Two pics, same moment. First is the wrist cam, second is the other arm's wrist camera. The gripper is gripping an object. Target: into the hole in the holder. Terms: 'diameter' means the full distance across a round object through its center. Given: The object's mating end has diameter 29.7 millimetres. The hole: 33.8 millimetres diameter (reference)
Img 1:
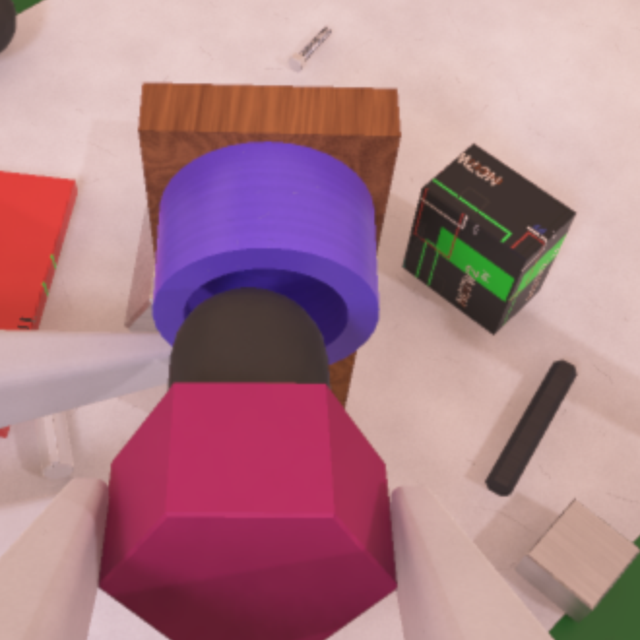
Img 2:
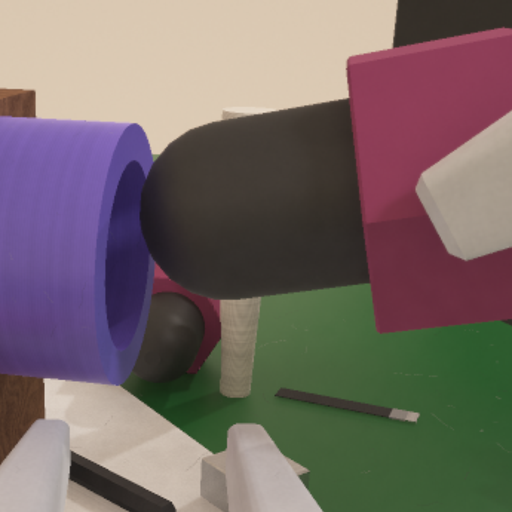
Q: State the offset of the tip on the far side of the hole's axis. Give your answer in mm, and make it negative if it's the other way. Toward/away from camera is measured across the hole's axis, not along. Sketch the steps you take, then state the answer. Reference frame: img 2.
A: Img 2: tip at [144, 224], hole at [129, 256]
Img 1: tip at [249, 312], hole at [265, 318]
Let g be the gap along the axis, d the offset away from img 2's camera, and s the offset downward in img 2
s ≈ -5.8 mm
In img 2 it looks 2.1 mm out along the axis: 0.97 g + 0.23 d = 2.1
In img 1 it looks -3.3 mm across the axis (right is positive): 0.96 d - 0.27 s = -3.3
Solving: g = 3.4 mm, d = -5.1 mm
Answer: -5.1
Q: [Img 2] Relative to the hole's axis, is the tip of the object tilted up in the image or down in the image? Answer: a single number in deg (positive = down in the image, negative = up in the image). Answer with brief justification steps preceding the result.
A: Tip at [144, 224]
30 mm back along its center line: [320, 197]
If it were straight, that would be at [321, 236]
The difference has a component of 38.6 px up in the image
At about 6.17 px/mm, that's 38.6 / 6.17 = 6.3 mm
Its tail end leans asin(6.3 / 30) = 12° that way, so its tip points down in the image
Answer: 12
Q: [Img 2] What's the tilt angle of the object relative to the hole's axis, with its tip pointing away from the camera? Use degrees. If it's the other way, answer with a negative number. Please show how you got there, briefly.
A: If it were straight, the object would be seen about 78° from end-on
It's seen about 76° from end-on
Its tail end leans 78 - 76 = 2° closer to the camera, so its tip points farther from the camera
Answer: 2
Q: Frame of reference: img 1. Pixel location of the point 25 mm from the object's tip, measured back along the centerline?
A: [249, 409]
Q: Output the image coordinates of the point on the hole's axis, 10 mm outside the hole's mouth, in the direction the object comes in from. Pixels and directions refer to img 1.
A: [265, 360]
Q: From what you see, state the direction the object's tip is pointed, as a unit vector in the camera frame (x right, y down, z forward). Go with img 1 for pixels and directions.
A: [-0.01, -0.77, 0.64]
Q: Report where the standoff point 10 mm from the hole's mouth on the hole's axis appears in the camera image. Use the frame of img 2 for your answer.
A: [184, 261]
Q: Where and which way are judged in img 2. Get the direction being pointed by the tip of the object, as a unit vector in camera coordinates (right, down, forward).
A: [-0.96, 0.11, 0.24]
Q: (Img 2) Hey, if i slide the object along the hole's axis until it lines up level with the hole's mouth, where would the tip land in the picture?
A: [125, 222]
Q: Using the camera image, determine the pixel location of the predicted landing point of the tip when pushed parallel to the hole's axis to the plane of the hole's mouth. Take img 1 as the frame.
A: [249, 298]
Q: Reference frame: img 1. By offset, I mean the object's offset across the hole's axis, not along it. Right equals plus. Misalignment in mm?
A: -3.4 mm
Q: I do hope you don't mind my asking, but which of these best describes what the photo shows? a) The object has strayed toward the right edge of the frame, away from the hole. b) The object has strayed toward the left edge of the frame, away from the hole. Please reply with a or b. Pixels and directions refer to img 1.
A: b
